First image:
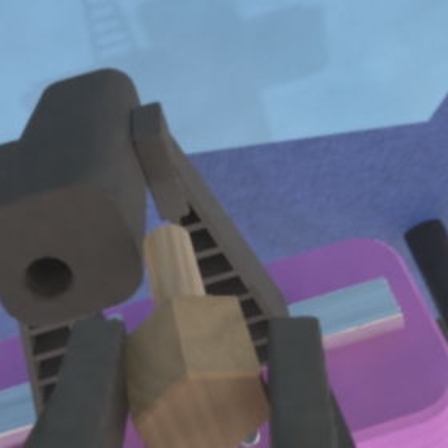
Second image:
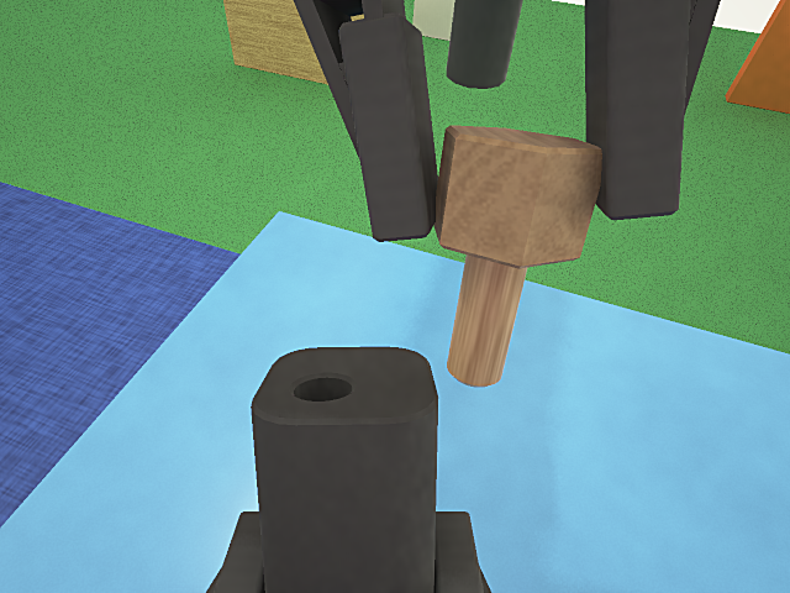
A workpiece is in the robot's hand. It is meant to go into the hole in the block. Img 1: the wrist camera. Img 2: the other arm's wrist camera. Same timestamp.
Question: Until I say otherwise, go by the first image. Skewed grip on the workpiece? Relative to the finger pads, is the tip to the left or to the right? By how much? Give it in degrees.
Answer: left, 14.9°

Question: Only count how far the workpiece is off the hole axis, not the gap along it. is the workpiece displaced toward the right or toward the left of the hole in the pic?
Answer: toward the right

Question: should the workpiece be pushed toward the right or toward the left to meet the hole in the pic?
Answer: toward the left

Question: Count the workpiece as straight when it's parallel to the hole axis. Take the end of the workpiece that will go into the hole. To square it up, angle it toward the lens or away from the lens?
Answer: Away from the lens

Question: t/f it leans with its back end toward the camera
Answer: false

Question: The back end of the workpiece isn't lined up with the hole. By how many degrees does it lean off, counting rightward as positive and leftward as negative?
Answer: +9.8°

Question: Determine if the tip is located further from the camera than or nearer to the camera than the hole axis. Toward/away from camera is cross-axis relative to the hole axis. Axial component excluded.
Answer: nearer

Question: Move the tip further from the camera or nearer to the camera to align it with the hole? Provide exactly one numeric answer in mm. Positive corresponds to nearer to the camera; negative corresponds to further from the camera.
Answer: -9.8
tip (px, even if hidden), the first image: (165, 238)
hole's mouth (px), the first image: (48, 279)
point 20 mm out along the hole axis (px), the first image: (22, 376)
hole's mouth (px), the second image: (323, 386)
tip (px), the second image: (472, 374)
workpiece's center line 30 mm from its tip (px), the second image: (519, 150)
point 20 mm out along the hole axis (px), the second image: (317, 236)
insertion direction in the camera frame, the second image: [0.00, 0.97, 0.23]
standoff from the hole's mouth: 0.8 mm
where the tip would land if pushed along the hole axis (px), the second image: (472, 379)
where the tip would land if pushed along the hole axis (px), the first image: (165, 236)
